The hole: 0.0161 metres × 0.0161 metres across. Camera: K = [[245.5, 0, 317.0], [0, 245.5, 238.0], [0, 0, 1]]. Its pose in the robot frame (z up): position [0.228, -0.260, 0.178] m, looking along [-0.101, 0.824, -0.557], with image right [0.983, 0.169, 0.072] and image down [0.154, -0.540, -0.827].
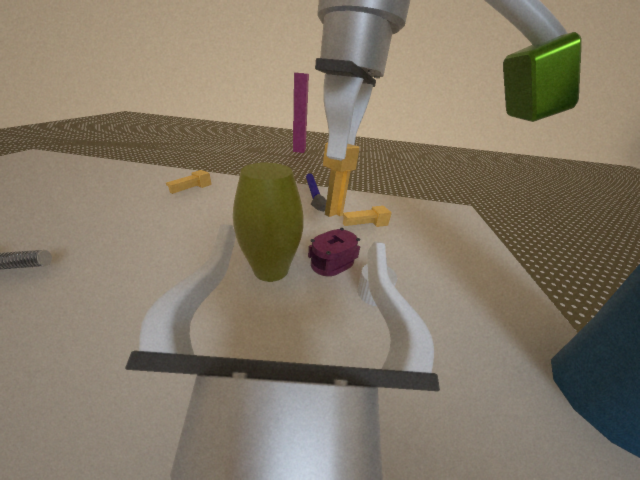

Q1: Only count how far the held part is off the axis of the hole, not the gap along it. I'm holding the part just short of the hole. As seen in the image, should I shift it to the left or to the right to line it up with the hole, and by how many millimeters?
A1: To the right, 6.0 mm
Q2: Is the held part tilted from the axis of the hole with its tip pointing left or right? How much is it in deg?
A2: 2° left
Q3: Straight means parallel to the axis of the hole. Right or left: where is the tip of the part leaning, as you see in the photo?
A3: left
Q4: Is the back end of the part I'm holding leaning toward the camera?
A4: No.
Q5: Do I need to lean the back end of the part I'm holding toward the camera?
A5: Yes.
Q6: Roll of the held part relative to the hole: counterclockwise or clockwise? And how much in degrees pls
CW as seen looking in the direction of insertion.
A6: Hard to tell from this view: probably between 10° clockwise and 20° counterclockwise. I'd look again from closer, or from another side.
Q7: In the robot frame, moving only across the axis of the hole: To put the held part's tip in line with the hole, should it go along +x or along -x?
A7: +x
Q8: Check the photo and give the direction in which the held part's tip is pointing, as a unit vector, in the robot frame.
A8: [-0.03, -0.07, -1.00]
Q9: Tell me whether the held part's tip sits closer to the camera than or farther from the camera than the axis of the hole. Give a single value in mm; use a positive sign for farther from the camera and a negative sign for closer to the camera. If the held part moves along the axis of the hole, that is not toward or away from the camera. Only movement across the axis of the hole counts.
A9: 6.0
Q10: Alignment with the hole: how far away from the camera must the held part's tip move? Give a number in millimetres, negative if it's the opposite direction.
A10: -6.0
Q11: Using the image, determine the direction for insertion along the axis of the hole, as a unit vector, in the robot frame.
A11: [0.00, 0.00, -1.00]
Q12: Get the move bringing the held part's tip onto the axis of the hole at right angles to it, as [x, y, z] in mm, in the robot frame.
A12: [6.3, -5.7, 0.0]
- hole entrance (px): [334, 240]
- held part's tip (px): [332, 214]
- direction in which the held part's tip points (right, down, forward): [-0.11, 0.86, 0.50]
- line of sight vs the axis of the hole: 56°
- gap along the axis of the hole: 28.1 mm
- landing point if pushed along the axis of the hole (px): [329, 236]
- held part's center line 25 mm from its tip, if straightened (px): [334, 191]
